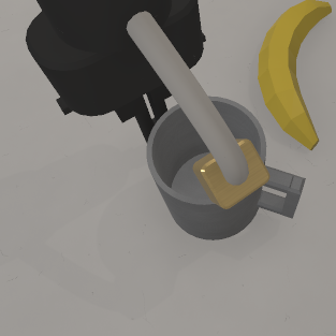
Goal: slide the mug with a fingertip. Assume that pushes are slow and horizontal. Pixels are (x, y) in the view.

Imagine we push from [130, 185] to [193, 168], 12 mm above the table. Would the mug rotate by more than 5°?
Yes
